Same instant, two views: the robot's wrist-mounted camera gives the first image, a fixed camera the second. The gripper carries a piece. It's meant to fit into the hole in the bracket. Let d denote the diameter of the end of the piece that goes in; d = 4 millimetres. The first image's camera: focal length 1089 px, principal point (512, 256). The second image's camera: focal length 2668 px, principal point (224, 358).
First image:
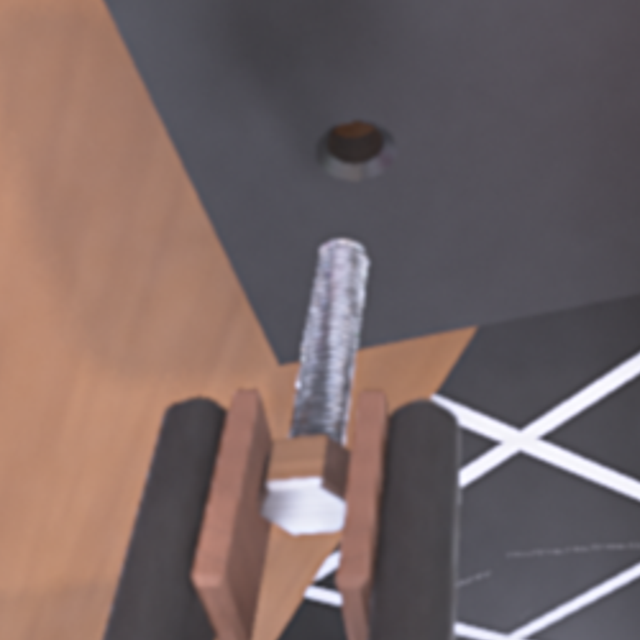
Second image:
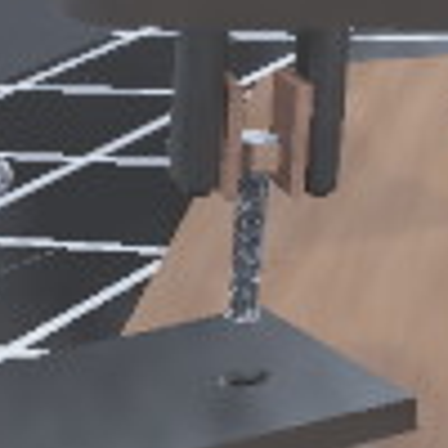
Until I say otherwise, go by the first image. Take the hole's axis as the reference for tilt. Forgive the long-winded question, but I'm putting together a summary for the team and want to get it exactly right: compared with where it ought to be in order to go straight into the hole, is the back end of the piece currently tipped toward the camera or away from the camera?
Toward
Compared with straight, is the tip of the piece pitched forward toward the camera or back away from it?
The tip is pitched back away from the camera.
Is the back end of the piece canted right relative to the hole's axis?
No
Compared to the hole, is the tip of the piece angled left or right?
Right.
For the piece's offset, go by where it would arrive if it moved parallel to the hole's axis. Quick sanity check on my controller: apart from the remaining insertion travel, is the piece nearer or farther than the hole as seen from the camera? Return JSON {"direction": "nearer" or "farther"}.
{"direction": "farther"}
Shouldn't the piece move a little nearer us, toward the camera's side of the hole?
Yes
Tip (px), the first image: (343, 255)
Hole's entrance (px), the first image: (356, 151)
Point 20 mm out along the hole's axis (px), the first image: (377, 349)
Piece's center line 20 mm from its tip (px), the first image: (312, 464)
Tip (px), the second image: (241, 319)
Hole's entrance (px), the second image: (245, 377)
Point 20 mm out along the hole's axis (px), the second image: (228, 222)
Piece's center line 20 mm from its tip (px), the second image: (254, 165)
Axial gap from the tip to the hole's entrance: 5.5 mm
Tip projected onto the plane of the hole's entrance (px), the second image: (246, 360)
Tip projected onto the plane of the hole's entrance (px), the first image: (339, 207)
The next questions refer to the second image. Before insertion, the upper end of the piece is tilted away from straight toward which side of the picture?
Right
